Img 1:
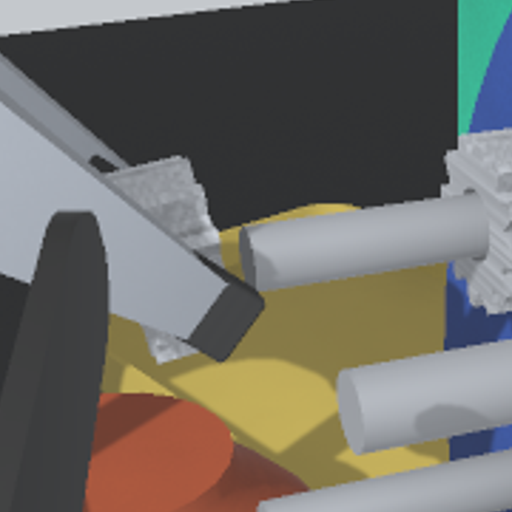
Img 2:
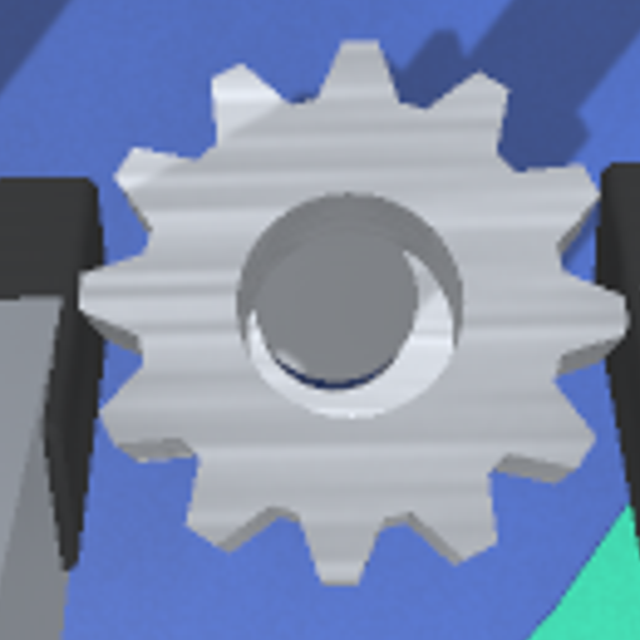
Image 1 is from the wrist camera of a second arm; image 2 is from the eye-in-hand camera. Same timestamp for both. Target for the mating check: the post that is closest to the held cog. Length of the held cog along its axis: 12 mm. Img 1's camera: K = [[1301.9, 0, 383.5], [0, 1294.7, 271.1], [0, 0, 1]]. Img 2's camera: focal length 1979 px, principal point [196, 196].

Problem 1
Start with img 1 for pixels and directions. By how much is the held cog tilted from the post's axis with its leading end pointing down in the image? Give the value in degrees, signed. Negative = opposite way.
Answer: -7
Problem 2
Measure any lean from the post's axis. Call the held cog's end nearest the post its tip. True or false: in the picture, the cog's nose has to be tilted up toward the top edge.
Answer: False
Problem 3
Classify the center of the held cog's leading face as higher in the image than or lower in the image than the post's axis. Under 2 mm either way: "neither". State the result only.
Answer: Higher
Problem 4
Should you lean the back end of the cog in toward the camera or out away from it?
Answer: toward
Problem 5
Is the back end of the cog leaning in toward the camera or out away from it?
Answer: away
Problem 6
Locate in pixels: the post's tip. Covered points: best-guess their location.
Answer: [247, 259]
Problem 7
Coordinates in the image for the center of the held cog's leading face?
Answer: [207, 248]
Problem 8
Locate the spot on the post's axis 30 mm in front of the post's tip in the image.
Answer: [41, 291]
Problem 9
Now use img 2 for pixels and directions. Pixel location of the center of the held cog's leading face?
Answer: [350, 335]
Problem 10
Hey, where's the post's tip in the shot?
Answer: [335, 298]
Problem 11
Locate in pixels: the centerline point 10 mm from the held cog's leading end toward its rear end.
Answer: [349, 308]
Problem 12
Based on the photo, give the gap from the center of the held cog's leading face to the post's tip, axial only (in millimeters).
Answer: 5.7 mm
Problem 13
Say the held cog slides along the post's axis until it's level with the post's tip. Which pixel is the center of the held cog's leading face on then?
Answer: [349, 337]
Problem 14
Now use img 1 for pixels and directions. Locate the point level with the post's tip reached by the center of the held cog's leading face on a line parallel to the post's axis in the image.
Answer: [244, 243]
